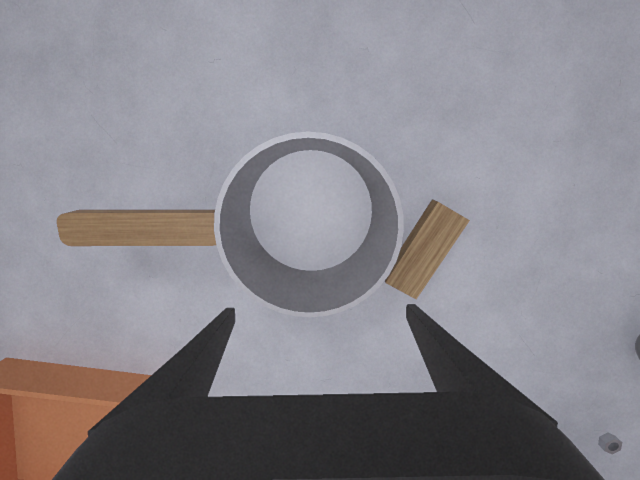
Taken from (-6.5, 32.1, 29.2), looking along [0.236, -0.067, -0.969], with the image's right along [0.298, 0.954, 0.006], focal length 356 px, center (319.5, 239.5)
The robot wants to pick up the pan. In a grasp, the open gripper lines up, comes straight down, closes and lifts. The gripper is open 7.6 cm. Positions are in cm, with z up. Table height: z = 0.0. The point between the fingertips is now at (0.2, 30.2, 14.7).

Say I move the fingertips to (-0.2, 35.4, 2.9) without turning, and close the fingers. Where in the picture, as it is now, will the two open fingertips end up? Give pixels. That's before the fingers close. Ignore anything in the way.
(333, 220) and (434, 219)

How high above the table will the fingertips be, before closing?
2.9 cm

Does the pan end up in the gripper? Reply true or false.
true

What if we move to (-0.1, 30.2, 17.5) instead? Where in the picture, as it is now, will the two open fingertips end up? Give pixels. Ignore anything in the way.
(214, 341) and (422, 337)

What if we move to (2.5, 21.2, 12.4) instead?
(103, 378) and (244, 375)

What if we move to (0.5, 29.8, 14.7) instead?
(229, 322) and (399, 319)

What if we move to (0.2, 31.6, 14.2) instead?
(267, 300) and (434, 297)
